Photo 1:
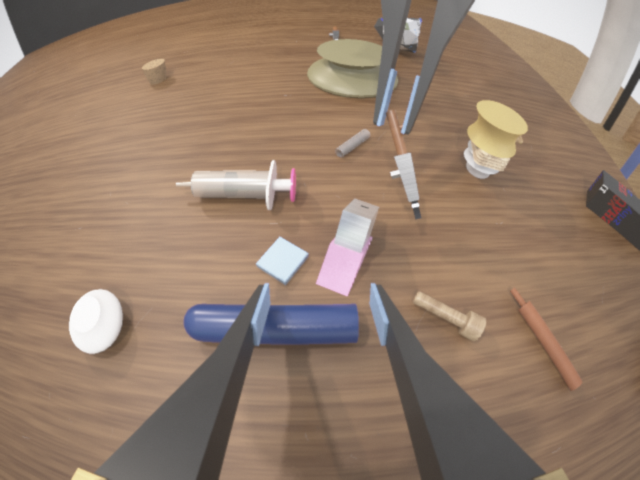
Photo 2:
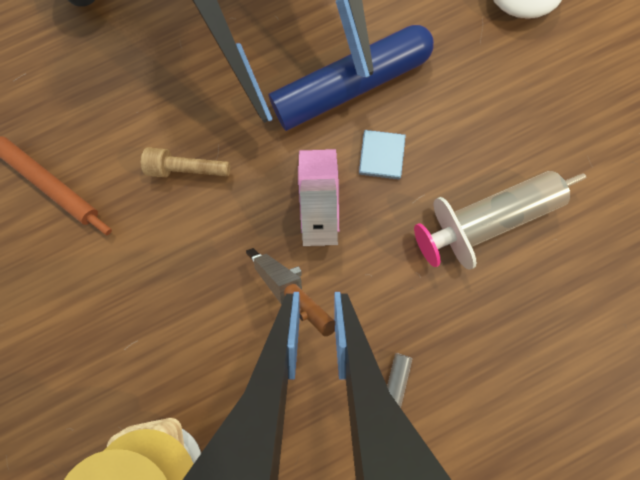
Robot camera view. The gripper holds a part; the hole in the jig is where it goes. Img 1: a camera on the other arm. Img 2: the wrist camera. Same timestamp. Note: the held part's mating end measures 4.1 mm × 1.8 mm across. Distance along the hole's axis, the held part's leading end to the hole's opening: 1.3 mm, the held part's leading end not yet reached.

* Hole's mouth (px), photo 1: [364, 207]
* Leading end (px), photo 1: [418, 218]
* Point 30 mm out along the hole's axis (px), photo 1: [378, 159]
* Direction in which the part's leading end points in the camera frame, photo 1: [0.27, 0.94, 0.18]
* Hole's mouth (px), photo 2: [318, 226]
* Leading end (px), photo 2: [249, 250]
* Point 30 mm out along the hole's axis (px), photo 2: [318, 253]
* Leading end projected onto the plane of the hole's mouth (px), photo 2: [250, 249]
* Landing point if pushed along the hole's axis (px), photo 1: [417, 220]

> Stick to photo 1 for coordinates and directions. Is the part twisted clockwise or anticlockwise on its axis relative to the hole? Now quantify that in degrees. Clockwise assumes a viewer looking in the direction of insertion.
Can't tell exactly from this view: probably between 18° clockwise and 11° anticlockwise. A closer look or another angle would help.

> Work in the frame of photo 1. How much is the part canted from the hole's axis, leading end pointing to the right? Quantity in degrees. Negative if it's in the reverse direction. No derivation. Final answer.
+32

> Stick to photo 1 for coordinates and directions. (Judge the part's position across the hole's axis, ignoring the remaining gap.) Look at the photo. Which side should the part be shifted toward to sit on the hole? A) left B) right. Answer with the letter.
A

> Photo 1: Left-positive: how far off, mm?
-33 mm

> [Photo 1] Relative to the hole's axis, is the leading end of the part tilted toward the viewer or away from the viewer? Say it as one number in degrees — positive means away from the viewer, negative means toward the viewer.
-7

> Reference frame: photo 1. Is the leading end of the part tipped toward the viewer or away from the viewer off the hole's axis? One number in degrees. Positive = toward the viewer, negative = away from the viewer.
+7

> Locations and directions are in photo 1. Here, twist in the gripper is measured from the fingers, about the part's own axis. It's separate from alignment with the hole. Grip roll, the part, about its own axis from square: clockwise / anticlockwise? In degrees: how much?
Can't tell exactly from this view: somewhere between 19° clockwise and 11° anticlockwise. A closer look or another angle would help.
